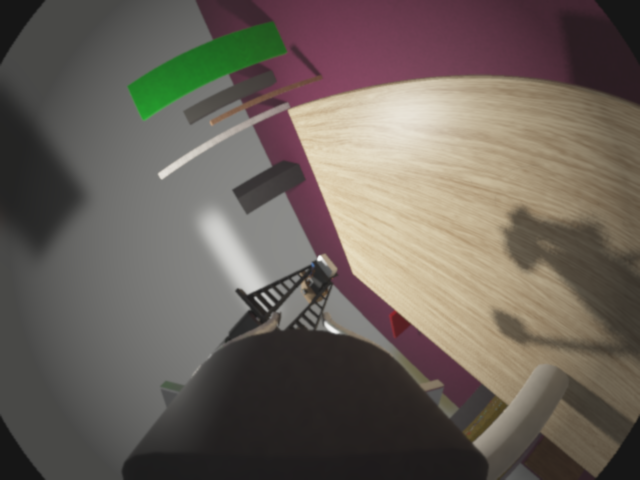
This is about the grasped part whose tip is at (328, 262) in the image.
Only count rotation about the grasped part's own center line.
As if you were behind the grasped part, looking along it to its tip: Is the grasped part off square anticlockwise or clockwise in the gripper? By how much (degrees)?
Anticlockwise, 13 degrees
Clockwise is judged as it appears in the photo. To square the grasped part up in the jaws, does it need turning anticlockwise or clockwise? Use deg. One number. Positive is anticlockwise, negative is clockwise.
13
